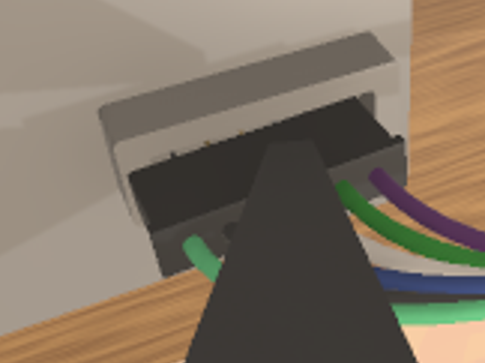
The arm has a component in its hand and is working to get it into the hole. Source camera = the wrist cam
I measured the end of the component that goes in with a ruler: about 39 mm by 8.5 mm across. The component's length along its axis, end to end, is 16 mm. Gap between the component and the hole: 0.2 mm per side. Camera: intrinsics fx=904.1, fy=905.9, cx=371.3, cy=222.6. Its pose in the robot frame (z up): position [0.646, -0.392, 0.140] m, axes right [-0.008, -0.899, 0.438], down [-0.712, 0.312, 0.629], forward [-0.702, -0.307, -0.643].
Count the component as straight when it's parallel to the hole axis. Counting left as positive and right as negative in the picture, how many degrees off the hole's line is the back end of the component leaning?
-2°
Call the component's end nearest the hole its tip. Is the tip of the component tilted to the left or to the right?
The tip is tilted to the left.
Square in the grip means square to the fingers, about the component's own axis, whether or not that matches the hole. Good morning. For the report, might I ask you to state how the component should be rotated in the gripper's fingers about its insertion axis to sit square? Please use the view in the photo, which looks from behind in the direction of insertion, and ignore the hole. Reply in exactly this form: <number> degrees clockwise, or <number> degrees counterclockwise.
2 degrees clockwise
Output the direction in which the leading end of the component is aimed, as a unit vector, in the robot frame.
[-0.06, 0.02, -1.00]
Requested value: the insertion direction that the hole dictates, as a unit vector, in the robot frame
[0.00, 0.00, -1.00]
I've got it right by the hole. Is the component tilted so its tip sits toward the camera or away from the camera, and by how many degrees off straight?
Tip away from the camera, 3°
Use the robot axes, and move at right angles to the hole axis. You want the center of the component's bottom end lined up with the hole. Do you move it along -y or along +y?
-y
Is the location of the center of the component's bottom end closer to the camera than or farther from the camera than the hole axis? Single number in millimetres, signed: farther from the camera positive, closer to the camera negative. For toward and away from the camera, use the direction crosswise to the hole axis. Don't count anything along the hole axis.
-3.0
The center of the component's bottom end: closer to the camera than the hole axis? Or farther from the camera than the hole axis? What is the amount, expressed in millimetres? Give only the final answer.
3.0 mm closer
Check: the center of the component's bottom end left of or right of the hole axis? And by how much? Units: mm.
3.4 mm left
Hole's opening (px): (268, 143)
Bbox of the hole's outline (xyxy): [147, 89, 375, 199]
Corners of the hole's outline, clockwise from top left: (147, 158), (374, 89), (375, 131), (158, 199)
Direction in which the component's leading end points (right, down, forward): [-0.45, -0.58, 0.67]
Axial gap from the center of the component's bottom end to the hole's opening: 2.7 mm
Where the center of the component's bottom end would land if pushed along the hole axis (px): (243, 142)
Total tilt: 3°
